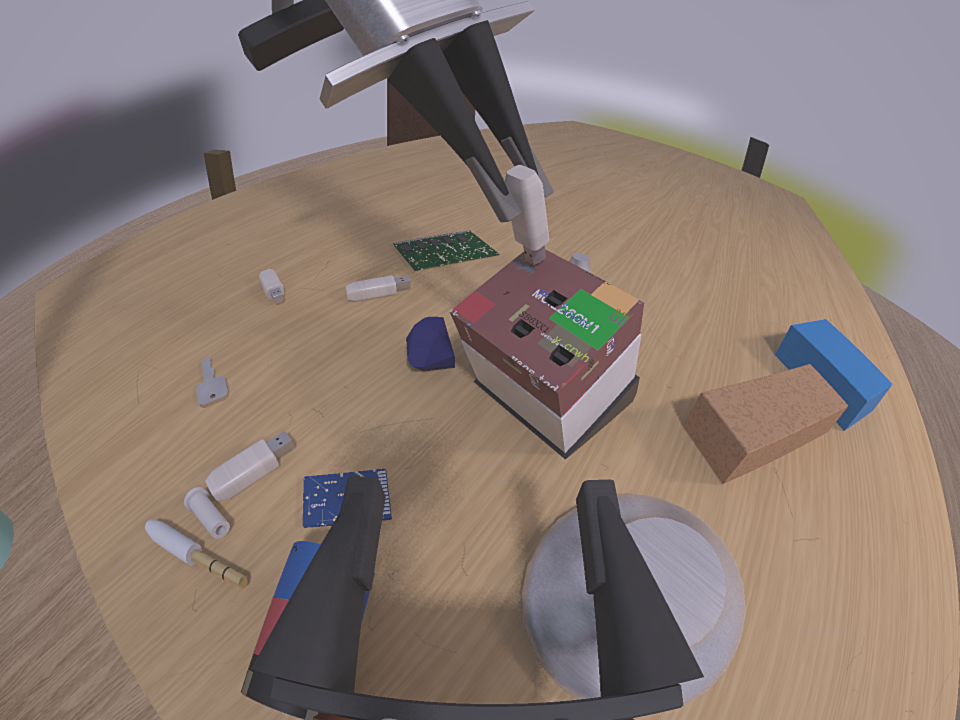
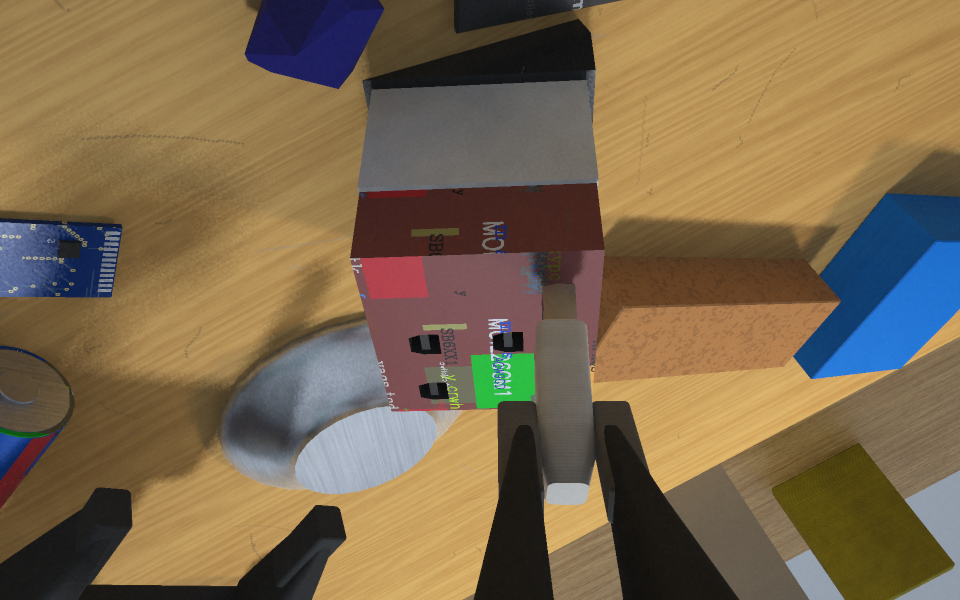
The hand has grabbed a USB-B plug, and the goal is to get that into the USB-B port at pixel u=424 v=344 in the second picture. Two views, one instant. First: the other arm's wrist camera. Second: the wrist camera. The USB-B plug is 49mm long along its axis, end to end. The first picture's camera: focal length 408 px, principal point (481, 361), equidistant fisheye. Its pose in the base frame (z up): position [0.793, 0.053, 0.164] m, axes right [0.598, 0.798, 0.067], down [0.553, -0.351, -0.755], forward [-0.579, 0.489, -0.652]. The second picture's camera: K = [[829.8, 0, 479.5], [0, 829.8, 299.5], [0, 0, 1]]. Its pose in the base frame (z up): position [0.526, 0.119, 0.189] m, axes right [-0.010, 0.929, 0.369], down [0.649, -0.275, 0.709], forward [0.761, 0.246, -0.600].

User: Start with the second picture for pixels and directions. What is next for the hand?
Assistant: Tilt the USB-B plug's tail end 3 deg closer to the camera, pivoting on its tip. Turn it 3 deg counterclockwise, as seen from its tail end. Move the USB-B plug 32.4 mm left and 24.8 mm farther from the camera. Then push it straight in.
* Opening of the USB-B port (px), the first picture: (521, 329)
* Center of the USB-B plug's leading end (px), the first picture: (534, 258)
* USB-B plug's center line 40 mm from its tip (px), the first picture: (524, 190)
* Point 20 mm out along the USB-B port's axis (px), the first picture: (514, 297)
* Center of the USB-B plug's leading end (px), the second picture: (557, 293)
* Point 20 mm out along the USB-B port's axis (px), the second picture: (420, 411)
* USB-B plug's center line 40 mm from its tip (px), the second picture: (565, 451)
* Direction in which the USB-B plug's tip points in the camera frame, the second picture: [0.02, -0.81, 0.59]
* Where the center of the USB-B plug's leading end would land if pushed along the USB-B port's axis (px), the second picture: (557, 283)
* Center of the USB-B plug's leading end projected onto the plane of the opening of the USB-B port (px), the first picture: (535, 263)
